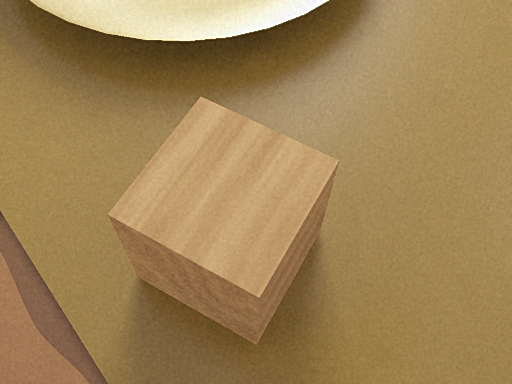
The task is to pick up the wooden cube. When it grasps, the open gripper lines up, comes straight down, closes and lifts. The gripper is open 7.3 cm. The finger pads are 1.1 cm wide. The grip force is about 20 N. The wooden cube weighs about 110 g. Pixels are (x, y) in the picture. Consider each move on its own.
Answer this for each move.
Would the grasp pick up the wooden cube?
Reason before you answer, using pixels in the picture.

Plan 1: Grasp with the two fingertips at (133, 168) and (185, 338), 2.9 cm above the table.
Way in: clear.
The fingers overlap it by 2.8 cm from their tips.
They meet a corner or a slope.
That's too steep for friction to hold.
Answer: No.

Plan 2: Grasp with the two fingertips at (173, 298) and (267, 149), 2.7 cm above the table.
Way in: clear.
The fingers overlap it by 3.0 cm from their tips.
Width at the pads: 5.6 cm
Once gripped, the pads press on it head-on.
Weight: about 110 g
Center of mass: (229, 224), 0.3 cm horizontally from the middle of where it's gripped
The pads can hold that.
Answer: Yes.

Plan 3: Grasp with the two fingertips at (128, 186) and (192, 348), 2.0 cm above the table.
Way in: clear.
The fingers overlap it by 3.7 cm from their tips.
They meet a corner or a slope.
That's too steep for friction to hold.
Answer: No.

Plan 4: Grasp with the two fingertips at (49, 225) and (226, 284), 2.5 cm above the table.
Way in: a finger hits the wooden cube at (229, 237).
Answer: No.

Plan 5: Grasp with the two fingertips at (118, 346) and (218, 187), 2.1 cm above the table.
Way in: a finger hits the wooden cube at (203, 131).
Answer: No.

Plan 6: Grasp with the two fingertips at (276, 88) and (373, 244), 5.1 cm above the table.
Way in: clear.
The fingers overlap it by 0.6 cm from their tips.
They meet a corner or a slope.
That's too steep for friction to hold.
Answer: No.
